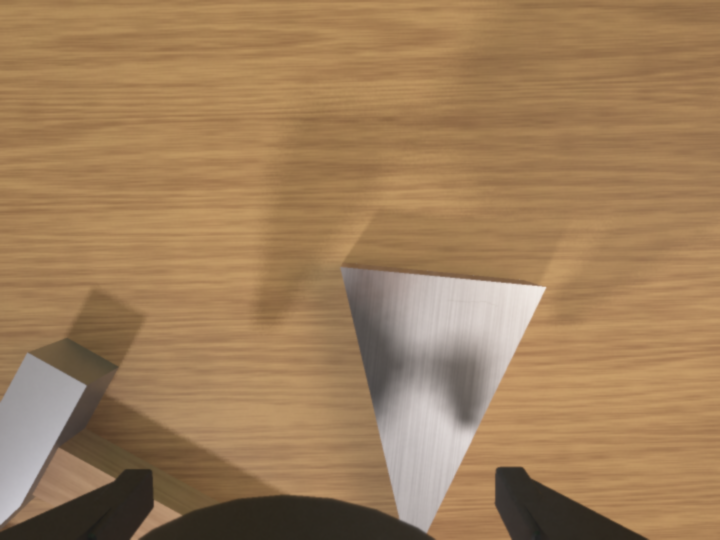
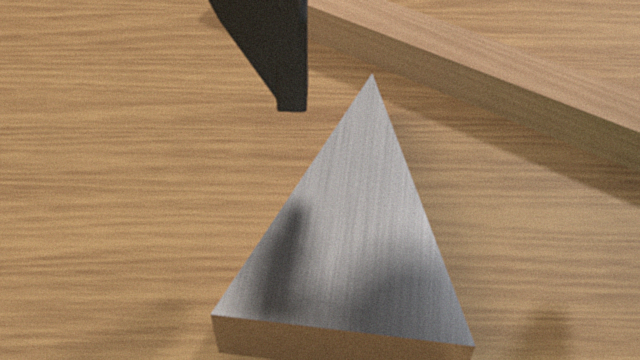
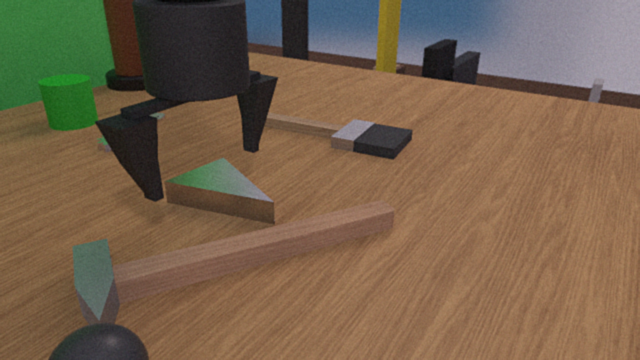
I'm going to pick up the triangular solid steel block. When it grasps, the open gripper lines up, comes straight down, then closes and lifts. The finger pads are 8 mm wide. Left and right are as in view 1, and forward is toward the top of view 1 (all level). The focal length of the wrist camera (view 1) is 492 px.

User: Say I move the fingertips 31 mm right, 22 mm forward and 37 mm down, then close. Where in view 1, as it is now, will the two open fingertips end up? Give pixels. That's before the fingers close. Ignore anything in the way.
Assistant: (288, 368) and (558, 366)

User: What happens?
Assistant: It's held firmly, and lifts cleanly.

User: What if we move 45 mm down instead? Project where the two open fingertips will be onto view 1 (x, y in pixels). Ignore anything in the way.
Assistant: (206, 421) and (460, 420)

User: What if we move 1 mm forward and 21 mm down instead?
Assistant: (182, 448) and (475, 446)

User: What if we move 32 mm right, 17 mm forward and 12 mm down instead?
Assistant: (280, 409) and (594, 407)

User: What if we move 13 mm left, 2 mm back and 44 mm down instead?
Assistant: (169, 429) and (424, 428)

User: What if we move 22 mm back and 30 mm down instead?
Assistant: (194, 504) and (468, 502)
